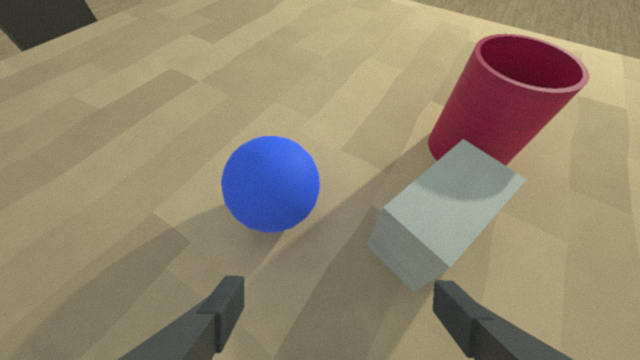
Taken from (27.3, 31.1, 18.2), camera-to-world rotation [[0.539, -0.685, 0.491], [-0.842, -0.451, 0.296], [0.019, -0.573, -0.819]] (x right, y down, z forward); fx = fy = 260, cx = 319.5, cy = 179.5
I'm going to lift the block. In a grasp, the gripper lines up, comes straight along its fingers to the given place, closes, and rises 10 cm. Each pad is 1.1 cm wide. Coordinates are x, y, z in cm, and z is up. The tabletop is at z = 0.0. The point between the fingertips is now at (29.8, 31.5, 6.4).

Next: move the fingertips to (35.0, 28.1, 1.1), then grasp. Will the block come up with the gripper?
No

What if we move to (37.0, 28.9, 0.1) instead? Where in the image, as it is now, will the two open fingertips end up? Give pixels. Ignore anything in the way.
(357, 242) and (466, 244)

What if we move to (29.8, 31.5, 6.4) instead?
(245, 290) and (433, 294)
